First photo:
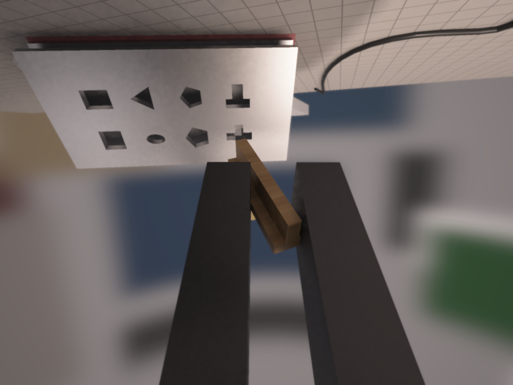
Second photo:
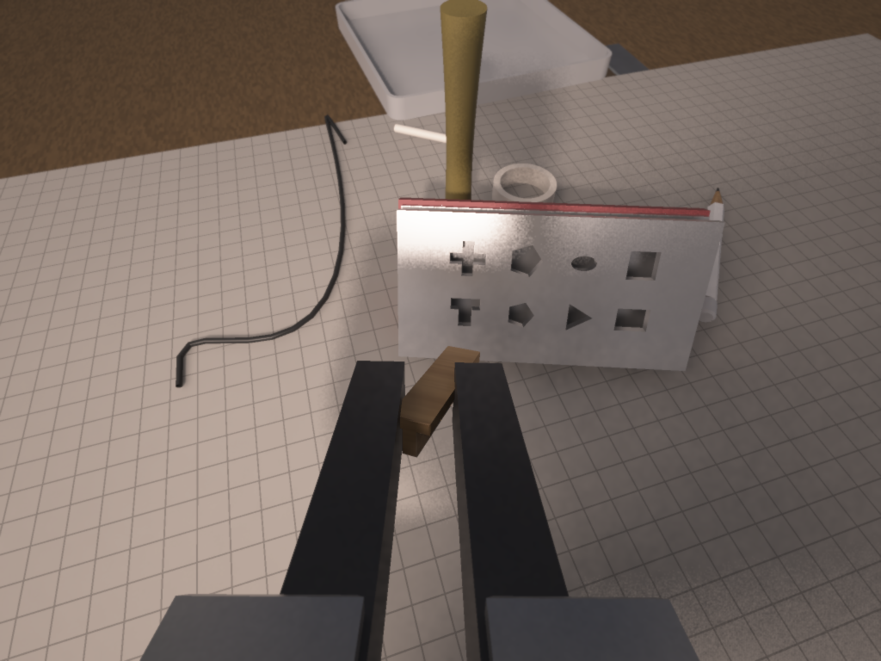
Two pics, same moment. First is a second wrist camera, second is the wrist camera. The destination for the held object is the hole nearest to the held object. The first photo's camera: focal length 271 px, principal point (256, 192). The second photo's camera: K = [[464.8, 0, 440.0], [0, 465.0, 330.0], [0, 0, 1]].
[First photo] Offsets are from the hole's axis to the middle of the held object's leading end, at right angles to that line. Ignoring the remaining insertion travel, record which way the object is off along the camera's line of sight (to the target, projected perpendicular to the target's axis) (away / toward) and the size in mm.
Away, 0.7 mm
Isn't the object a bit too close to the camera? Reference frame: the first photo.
No
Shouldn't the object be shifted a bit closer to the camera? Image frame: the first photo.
Yes
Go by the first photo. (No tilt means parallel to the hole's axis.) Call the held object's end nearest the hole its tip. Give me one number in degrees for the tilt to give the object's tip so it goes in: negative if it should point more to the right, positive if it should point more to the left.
-17°
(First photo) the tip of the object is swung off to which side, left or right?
left
